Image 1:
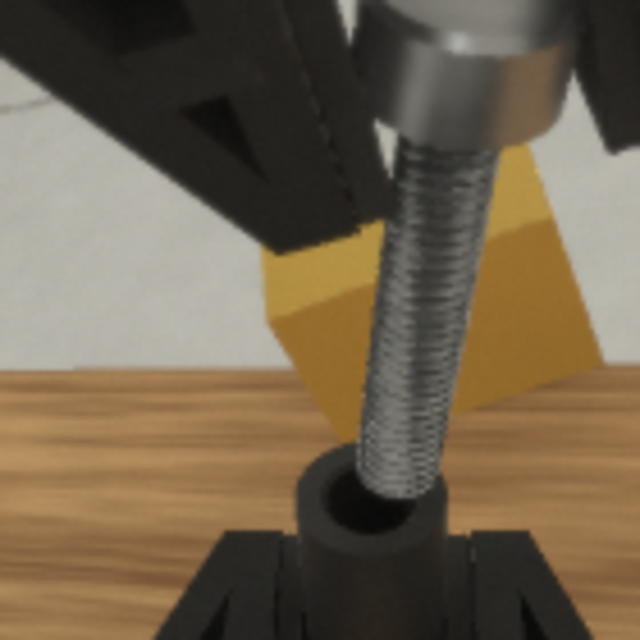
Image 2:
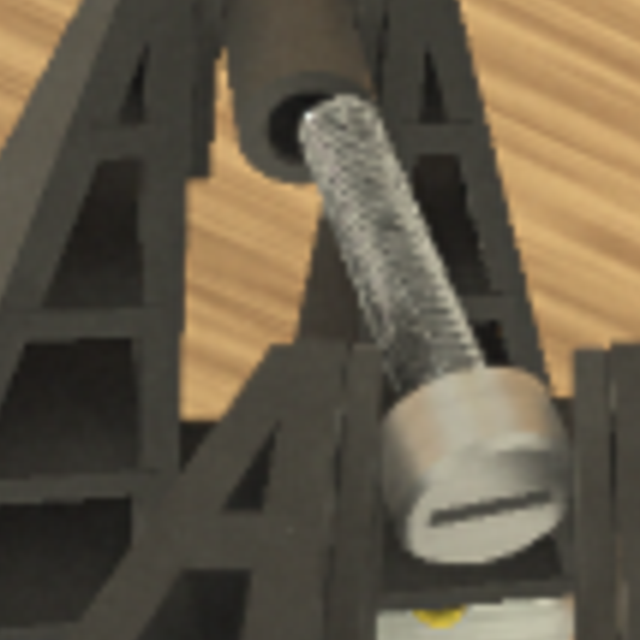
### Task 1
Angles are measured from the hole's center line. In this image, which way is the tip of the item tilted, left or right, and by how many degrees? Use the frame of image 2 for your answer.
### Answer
Left, 6 degrees

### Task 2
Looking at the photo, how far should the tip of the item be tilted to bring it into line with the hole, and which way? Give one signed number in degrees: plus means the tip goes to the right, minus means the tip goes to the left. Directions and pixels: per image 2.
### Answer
6°

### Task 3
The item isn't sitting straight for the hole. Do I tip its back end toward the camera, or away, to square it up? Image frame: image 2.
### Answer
Toward

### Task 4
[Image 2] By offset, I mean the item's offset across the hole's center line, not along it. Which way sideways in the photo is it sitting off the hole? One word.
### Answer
right

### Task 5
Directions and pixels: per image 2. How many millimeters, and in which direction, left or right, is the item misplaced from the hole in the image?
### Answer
1.7 mm, right

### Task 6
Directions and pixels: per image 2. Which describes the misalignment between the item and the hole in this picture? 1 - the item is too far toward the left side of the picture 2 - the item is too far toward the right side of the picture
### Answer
2

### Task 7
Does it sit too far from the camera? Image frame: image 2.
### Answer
No.

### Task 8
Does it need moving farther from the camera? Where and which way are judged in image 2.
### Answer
Yes.

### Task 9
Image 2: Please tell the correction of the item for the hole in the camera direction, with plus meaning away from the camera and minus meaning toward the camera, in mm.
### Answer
+0.6 mm
